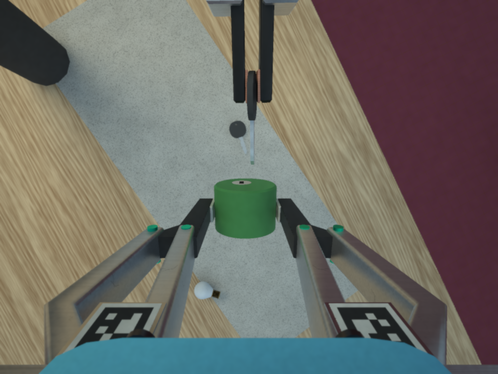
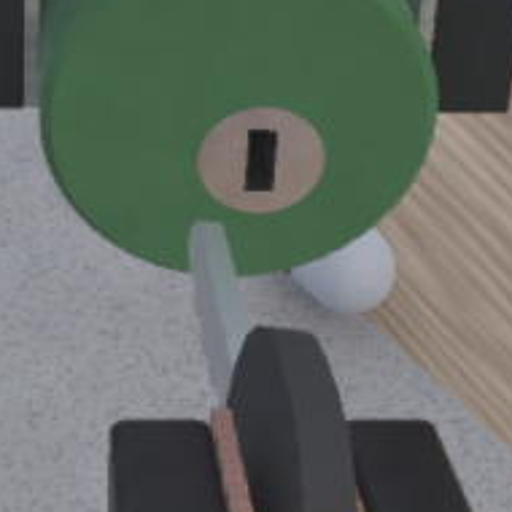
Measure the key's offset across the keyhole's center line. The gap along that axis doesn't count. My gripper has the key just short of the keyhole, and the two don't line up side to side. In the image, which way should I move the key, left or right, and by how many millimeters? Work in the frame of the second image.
Right, 7 mm
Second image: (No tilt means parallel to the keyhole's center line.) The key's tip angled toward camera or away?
away
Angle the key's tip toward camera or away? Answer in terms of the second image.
toward
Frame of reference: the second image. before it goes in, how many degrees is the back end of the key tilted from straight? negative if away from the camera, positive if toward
+8.7°
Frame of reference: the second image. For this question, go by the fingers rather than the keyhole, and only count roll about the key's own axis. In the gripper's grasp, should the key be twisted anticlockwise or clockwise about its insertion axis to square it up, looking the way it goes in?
Anticlockwise
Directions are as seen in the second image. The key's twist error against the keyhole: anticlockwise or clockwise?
The twist error is clockwise.
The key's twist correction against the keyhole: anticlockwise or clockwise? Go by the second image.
The twist correction is anticlockwise.
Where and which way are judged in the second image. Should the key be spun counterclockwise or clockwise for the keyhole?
Counterclockwise
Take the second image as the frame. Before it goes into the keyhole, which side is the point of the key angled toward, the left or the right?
It's angled toward the left.
